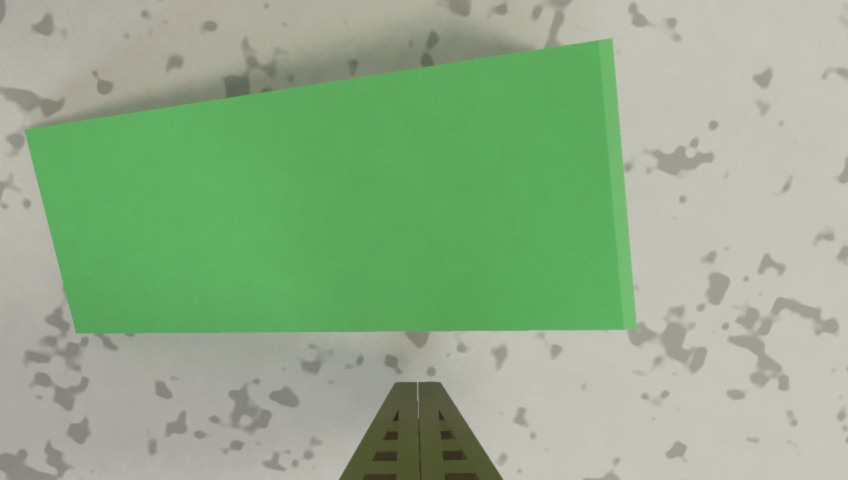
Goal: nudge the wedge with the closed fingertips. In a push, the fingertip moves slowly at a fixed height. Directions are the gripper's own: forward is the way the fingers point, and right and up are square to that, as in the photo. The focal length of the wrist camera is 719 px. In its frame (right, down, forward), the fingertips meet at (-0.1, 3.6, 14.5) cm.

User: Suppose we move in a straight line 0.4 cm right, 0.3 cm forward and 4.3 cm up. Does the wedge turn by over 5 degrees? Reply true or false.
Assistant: true

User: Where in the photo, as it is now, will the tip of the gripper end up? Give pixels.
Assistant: (439, 209)
